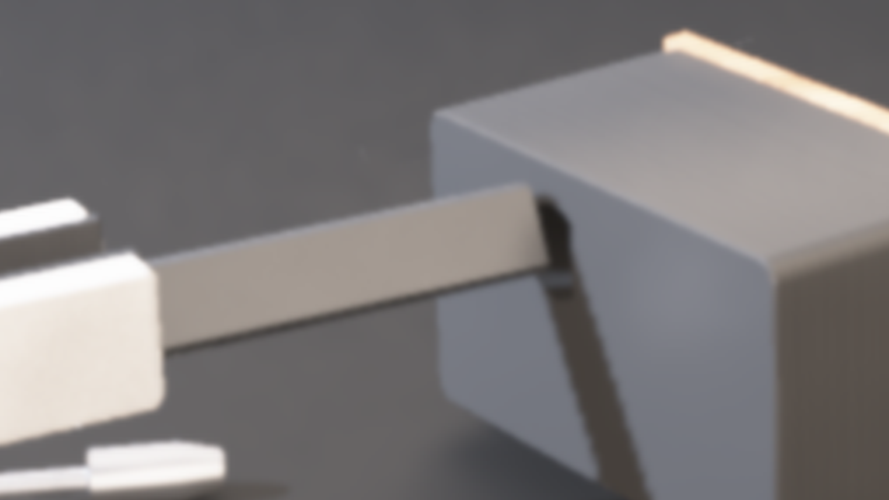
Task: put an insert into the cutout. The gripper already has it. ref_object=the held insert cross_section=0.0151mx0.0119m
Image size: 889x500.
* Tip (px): [528, 229]
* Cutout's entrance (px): [554, 251]
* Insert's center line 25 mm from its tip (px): [386, 260]
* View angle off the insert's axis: 66°
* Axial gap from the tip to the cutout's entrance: 3.7 mm
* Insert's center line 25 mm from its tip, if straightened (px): [398, 267]
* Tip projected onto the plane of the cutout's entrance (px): [547, 223]
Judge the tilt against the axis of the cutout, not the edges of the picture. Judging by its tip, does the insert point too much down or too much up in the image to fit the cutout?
down
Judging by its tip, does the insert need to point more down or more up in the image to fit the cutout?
up
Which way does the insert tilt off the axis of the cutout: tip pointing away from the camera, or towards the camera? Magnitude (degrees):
8° towards
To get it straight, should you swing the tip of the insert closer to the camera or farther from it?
farther
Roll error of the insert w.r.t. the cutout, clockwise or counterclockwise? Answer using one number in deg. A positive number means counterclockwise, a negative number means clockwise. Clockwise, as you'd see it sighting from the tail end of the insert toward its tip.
28
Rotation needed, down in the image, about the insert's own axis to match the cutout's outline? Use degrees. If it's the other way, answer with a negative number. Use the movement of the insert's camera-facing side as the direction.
28
